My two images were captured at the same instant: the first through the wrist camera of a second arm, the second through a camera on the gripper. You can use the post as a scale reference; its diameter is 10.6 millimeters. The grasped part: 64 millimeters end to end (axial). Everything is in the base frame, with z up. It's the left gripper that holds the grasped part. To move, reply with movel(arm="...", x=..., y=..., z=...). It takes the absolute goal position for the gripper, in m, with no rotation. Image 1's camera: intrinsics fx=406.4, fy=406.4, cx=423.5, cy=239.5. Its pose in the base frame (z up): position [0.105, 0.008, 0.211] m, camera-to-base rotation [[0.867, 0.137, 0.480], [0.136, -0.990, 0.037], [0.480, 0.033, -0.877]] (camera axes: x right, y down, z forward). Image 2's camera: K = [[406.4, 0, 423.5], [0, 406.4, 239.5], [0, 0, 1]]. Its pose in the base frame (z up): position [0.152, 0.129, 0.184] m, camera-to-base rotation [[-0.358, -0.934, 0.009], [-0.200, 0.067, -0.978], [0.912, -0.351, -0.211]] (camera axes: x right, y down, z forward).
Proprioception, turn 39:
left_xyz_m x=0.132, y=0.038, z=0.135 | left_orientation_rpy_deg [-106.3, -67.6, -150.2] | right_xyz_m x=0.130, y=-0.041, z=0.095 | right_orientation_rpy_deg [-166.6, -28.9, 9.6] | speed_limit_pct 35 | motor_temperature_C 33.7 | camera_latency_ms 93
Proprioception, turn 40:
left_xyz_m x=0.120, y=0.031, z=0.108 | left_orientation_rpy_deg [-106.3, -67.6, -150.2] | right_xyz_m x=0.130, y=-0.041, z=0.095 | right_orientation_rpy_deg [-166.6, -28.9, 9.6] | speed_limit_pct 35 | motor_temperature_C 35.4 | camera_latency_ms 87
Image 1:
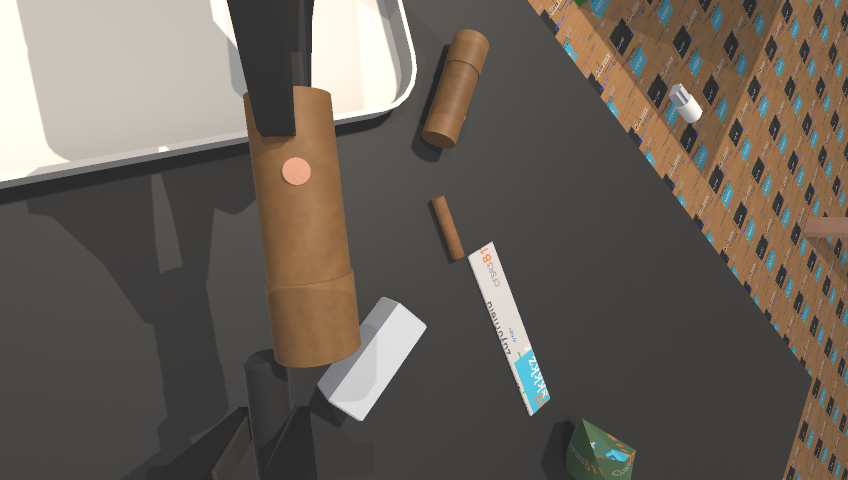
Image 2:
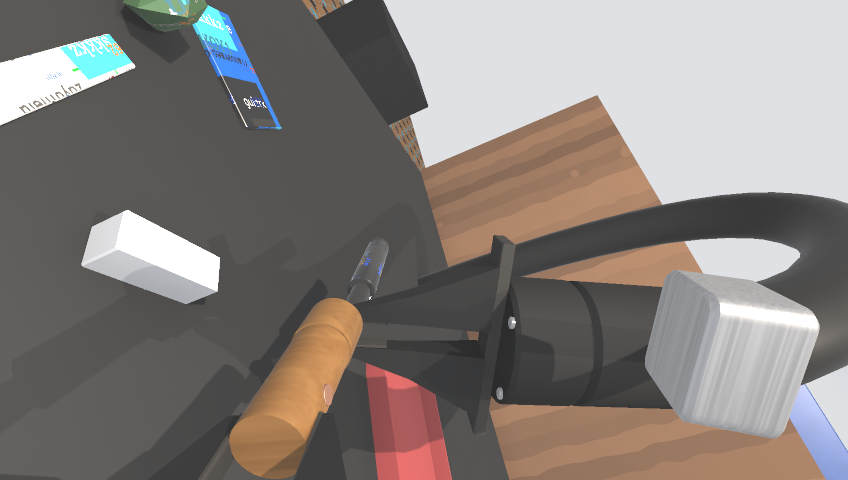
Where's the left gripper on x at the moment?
0.120

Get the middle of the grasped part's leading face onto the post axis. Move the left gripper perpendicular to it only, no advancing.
movel(arm="left", x=0.108, y=0.028, z=0.102)

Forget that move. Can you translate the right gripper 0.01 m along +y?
movel(arm="right", x=0.130, y=-0.031, z=0.095)
